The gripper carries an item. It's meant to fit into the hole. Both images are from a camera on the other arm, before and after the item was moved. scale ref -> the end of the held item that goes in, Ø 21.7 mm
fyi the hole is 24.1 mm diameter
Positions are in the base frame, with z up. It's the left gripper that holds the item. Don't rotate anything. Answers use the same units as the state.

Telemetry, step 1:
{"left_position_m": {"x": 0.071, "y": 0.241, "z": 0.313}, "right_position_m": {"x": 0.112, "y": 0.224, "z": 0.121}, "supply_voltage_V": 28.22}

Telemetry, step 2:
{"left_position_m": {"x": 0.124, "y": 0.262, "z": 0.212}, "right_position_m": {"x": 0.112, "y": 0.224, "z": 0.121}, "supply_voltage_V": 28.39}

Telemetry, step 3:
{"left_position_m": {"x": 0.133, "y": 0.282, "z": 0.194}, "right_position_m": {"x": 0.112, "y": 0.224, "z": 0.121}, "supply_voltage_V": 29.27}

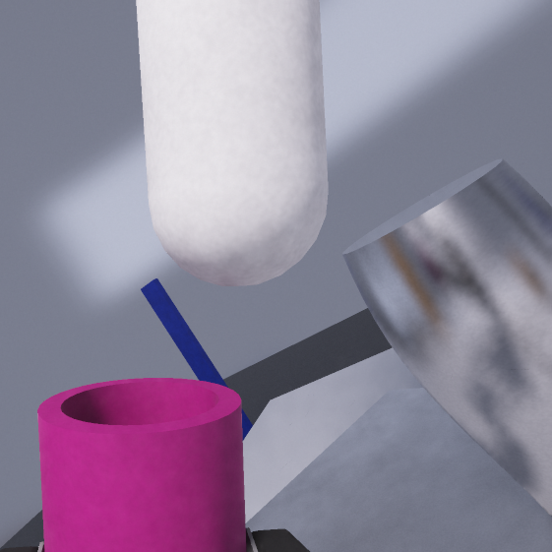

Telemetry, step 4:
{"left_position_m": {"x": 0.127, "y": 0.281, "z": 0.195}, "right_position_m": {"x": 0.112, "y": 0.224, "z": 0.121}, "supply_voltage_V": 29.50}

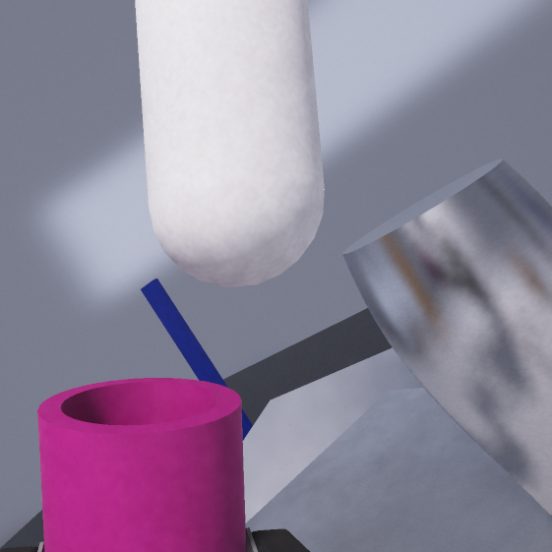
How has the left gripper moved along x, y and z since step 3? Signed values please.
{"x": -0.006, "y": -0.001, "z": 0.001}

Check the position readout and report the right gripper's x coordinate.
0.112

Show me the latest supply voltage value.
29.50 V
